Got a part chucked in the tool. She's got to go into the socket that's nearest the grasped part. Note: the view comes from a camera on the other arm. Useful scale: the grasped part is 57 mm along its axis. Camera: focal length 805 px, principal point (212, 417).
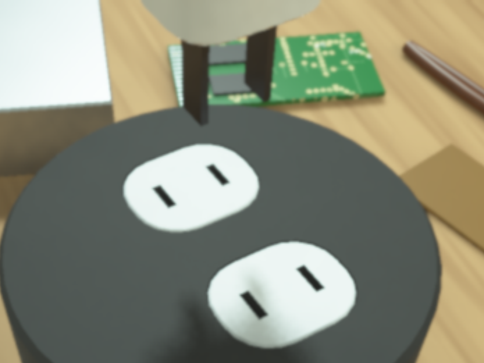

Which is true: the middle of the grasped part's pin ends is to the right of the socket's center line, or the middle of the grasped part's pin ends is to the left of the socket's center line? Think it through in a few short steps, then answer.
Tip at (226, 104), socket at (191, 185)
Gap along the axis ≈ 24.2 mm
Pushed straight in, it lands at (222, 209)
Its miss has a component of 31.3 px to the right
Scale that way ≈ 4.96 px/mm
Offset = 31.3 / 4.96 = 6.3 mm
So: Right

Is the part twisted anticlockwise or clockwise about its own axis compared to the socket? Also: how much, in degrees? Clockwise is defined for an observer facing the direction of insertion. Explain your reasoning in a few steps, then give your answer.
Across its tip, its midline runs from (191, 117) to (260, 91)
Matched to the socket, that would run from (191, 117) to (260, 91)
So it's rolled about 0°
So: 0°

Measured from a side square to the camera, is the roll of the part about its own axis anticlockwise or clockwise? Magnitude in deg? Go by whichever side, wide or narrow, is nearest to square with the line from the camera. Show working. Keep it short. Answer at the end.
Across its tip, its midline runs from (191, 117) to (260, 91)
Square to the camera, that would run from (185, 103) to (267, 106)
So it's rolled about 33° anticlockwise
So: Anticlockwise, 33°

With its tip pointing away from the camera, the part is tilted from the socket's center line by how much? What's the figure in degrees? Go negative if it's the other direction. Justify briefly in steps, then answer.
If it were straight, the part would be seen about 54° from end-on
It's seen about 54° from end-on
Its top leans 54 - 54 = 0°
So: 0

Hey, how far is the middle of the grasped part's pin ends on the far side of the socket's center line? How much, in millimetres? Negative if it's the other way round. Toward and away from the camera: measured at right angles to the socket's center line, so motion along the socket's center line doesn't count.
-6.8

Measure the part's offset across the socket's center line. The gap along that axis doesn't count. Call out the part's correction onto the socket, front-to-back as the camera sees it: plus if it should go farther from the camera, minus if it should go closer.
+6.8 mm
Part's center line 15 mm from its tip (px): (229, 22)
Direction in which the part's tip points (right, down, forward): [-0.02, 0.54, 0.84]
